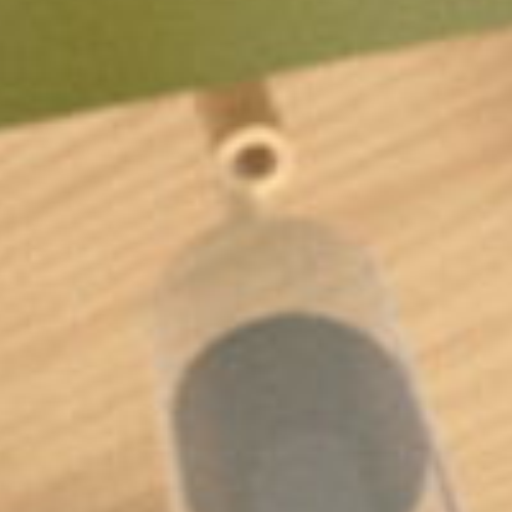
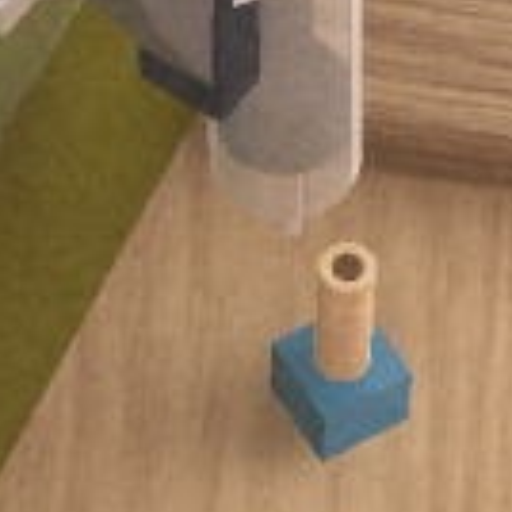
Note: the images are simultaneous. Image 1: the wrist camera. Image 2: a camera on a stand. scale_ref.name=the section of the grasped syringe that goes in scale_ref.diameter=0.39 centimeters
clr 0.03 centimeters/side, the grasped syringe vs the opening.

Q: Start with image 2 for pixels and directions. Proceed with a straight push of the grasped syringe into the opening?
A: No. Swing the grasped syringe's rear end 2° to the right and 3° further from the camera, pivoting on its tip. Move the grasped syringe 8 mm to the right and 1 mm further from the camera. Then push it straight in.
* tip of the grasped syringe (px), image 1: [230, 171]
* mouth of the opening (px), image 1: [255, 162]
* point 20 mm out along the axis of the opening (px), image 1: [309, 312]
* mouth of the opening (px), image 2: [348, 267]
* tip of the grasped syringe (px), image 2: [287, 228]
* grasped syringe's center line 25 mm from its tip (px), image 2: [284, 127]
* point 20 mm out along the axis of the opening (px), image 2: [353, 183]
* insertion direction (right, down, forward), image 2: [-0.05, 0.58, 0.81]
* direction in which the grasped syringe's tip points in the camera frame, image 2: [-0.01, 0.55, 0.84]
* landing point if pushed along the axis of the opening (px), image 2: [286, 267]
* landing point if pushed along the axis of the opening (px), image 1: [208, 105]
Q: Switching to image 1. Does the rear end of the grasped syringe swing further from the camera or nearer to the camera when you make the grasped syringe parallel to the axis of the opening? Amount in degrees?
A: further, 2°
